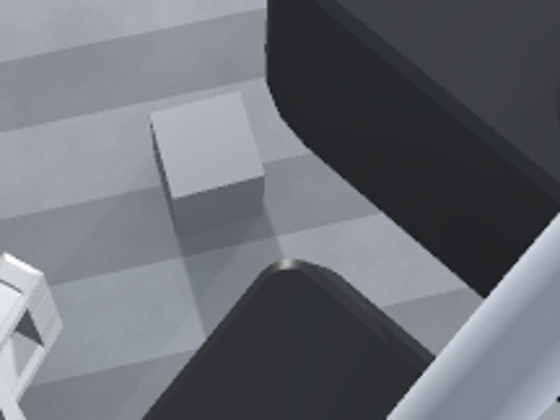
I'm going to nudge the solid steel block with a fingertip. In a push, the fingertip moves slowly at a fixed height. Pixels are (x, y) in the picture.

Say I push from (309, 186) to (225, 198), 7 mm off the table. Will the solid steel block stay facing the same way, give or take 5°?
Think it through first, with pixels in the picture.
In the picture, it goes mostly left.
The center of mass is at (207, 165). Projected to the push's height, it's at (207, 177).
The push's line passes below the center of mass.
Pushing left, below the center of mass, turns it clockwise.
Answer: No
